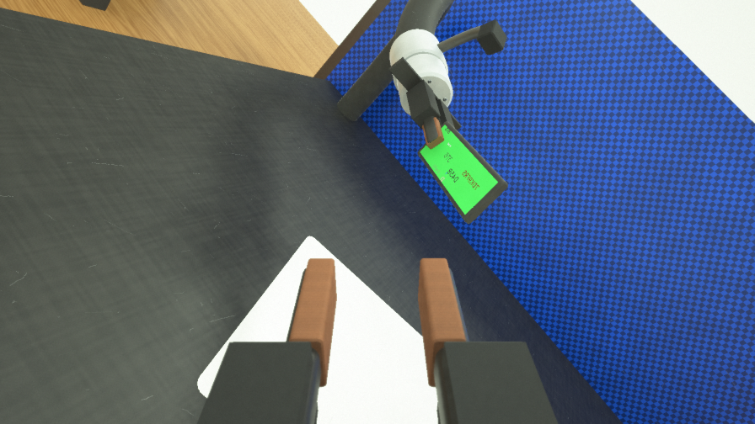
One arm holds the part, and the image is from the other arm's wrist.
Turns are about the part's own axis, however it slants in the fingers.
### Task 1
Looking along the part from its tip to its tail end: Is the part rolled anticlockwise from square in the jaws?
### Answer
Yes
